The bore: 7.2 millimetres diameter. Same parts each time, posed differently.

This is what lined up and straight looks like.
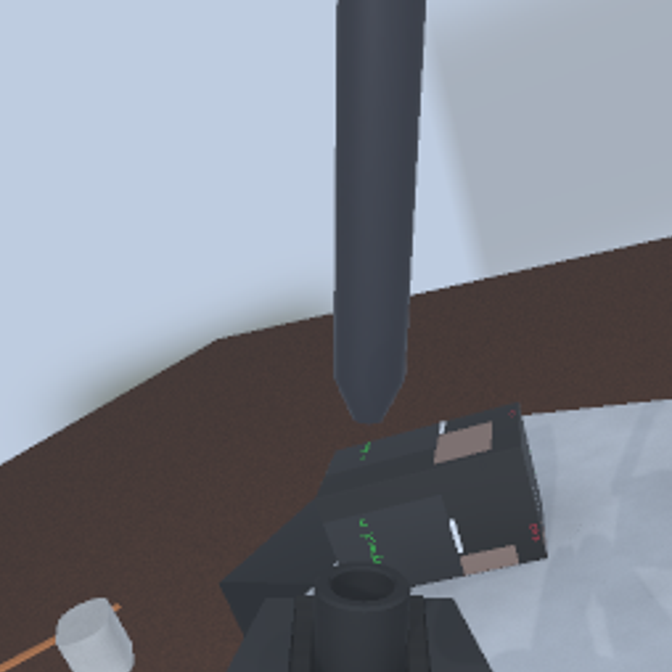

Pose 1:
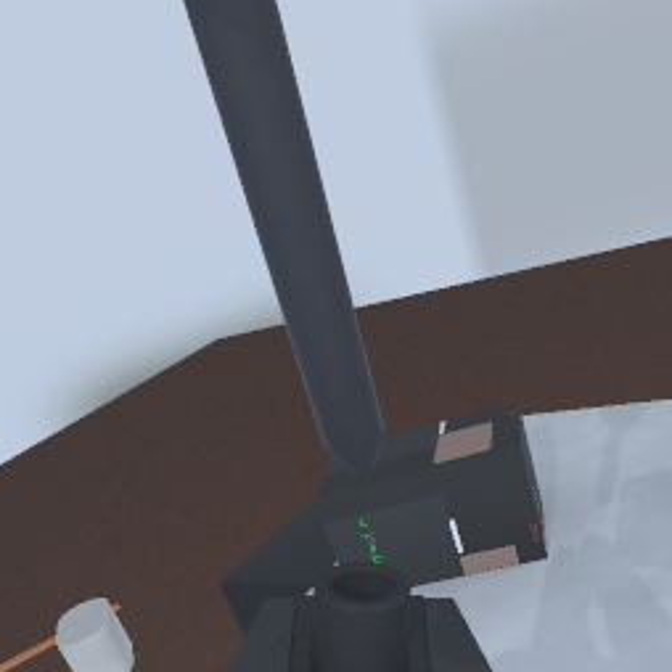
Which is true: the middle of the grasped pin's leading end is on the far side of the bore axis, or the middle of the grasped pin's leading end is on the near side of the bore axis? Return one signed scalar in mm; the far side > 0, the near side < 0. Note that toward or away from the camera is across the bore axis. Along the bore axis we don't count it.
9
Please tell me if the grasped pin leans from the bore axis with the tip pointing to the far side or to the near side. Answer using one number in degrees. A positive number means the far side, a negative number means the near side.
12
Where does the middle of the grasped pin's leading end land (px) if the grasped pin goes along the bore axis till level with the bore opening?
(360, 547)

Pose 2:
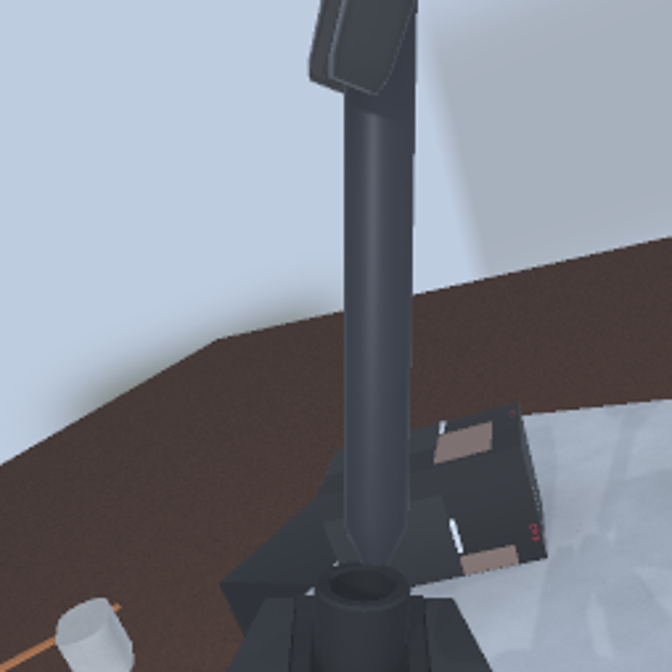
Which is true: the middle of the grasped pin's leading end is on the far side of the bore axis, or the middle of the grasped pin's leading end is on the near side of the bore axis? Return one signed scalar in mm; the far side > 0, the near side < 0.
0
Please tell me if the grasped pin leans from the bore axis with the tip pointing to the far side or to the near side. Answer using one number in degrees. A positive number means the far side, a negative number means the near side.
-20
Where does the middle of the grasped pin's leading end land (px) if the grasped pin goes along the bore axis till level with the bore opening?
(374, 582)

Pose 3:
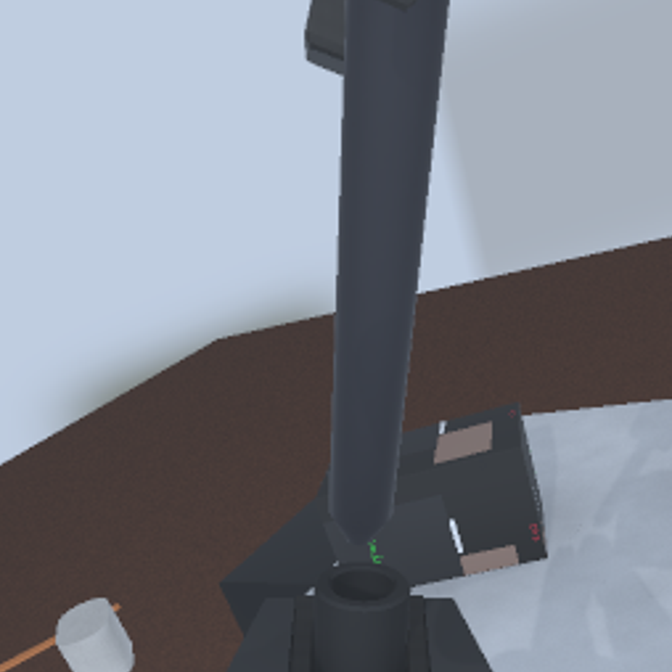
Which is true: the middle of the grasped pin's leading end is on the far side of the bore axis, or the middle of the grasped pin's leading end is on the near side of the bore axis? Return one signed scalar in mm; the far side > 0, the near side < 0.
3
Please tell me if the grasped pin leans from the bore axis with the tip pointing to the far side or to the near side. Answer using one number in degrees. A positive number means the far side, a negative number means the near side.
17
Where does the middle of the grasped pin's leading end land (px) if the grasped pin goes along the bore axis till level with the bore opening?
(357, 567)

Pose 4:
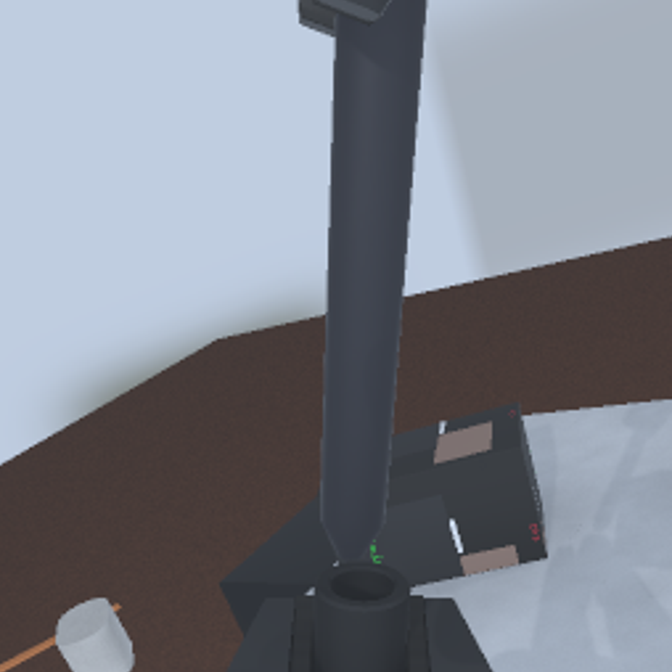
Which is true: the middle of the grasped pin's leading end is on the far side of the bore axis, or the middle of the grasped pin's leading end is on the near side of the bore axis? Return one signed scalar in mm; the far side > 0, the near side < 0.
0
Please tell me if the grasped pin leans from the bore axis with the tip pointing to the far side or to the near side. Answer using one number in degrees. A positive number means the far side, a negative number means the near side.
1
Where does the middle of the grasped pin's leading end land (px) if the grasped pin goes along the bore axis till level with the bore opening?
(349, 583)

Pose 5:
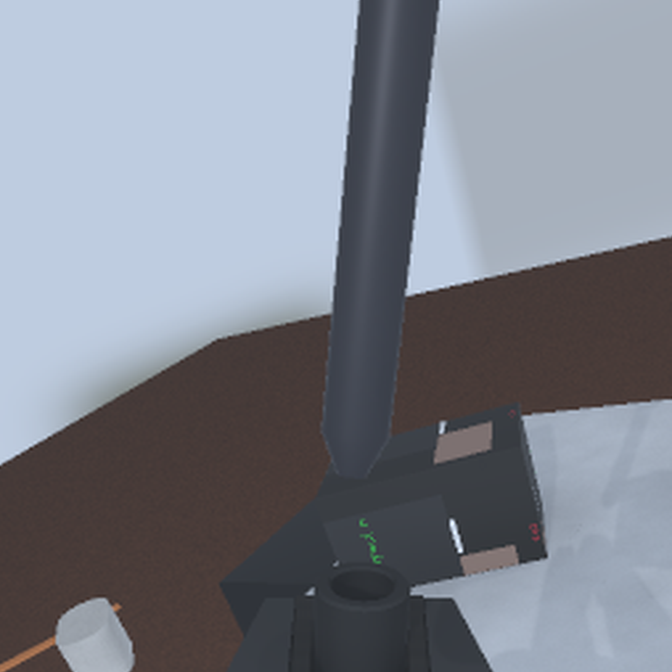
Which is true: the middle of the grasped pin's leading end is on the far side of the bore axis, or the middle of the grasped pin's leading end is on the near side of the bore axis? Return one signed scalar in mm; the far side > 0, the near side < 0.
0
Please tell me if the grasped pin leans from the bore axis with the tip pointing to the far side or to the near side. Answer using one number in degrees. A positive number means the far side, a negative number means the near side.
-14
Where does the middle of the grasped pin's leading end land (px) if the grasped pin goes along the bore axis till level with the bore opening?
(348, 583)

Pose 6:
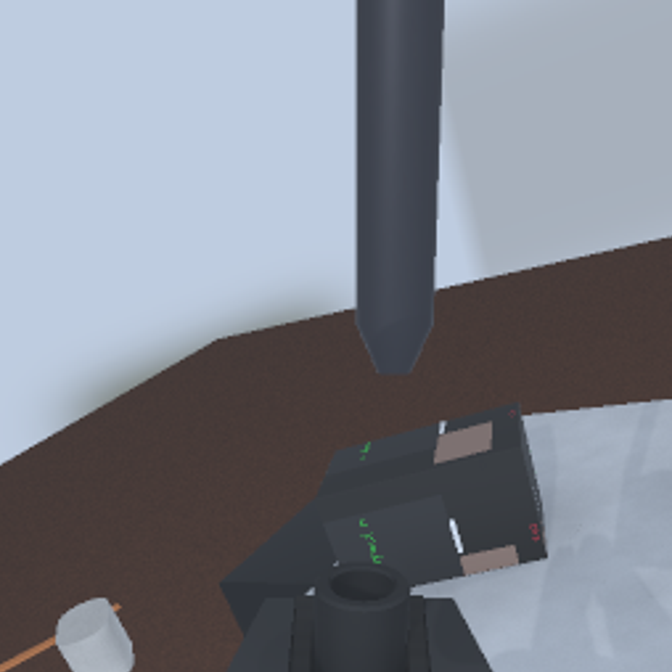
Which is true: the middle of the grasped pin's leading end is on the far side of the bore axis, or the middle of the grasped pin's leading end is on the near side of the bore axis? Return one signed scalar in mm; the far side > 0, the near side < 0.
-3
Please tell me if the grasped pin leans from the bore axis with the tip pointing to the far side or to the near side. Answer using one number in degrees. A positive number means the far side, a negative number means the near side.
-9
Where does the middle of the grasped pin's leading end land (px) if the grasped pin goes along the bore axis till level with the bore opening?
(382, 599)

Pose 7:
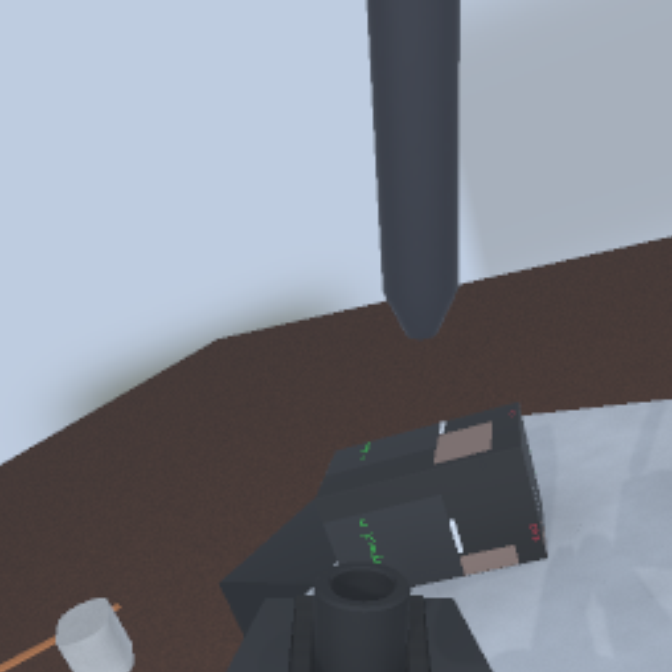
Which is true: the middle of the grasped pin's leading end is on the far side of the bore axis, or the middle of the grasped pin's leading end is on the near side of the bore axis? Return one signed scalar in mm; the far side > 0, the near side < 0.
1
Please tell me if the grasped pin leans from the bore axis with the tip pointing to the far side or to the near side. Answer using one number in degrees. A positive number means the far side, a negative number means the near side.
8
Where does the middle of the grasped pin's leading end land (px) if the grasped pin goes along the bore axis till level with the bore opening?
(405, 580)
